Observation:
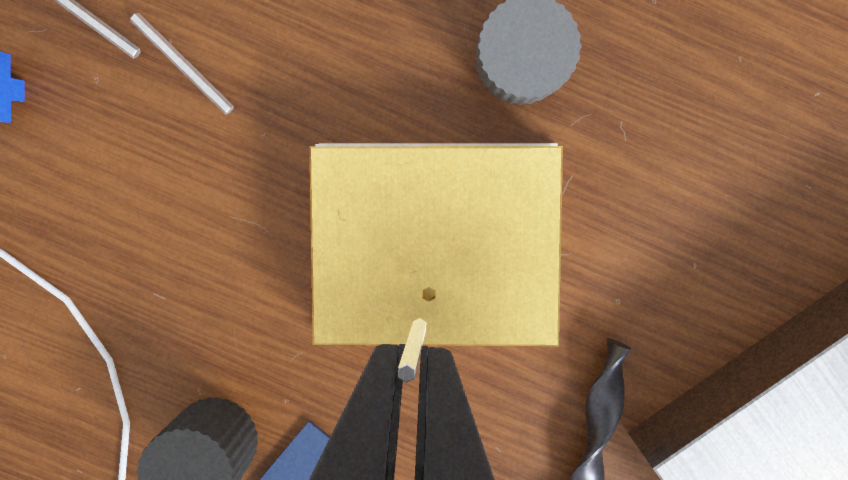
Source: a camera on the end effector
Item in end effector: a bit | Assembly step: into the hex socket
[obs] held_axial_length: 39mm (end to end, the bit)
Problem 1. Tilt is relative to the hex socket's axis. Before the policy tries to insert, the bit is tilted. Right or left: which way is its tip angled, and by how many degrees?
Right, 2 degrees
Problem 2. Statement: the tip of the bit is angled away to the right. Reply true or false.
true
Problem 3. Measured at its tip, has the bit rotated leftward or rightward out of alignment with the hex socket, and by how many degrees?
Rightward, 2°
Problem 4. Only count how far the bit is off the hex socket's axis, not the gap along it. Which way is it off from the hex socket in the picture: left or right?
Left
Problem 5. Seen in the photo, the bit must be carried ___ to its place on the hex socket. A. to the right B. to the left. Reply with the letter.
A
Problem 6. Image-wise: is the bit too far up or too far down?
Too far down
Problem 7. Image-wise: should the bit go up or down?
Up
